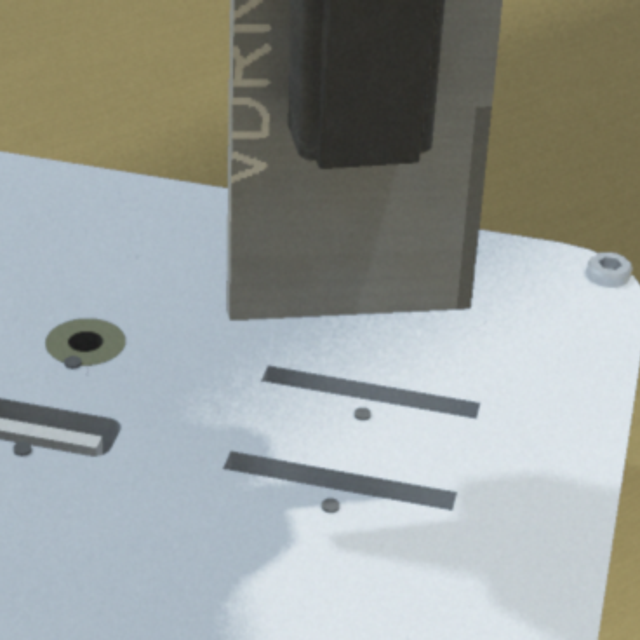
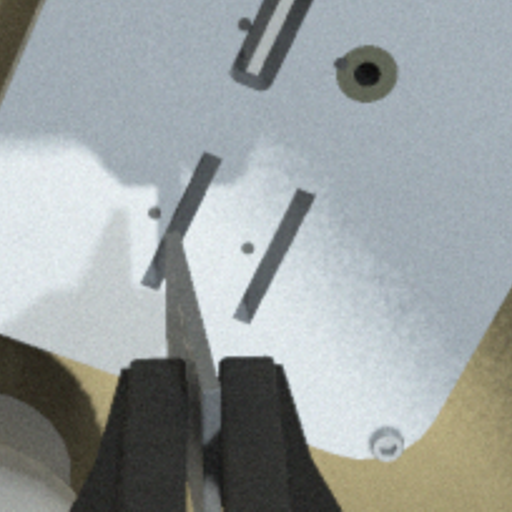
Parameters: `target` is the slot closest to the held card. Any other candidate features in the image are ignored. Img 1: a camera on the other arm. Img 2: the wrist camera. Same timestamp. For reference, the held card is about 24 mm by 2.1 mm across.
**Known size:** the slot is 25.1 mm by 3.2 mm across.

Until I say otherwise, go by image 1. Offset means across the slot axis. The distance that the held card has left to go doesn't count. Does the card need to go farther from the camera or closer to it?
Farther from the camera, by 0.9 mm.

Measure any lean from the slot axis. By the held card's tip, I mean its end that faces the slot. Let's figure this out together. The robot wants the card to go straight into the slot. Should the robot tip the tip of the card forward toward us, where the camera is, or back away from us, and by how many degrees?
Back away from us, 9 degrees.

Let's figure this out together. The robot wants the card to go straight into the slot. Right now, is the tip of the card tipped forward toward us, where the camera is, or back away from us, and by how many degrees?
Forward toward us, 9 degrees.

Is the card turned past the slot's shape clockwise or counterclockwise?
counterclockwise
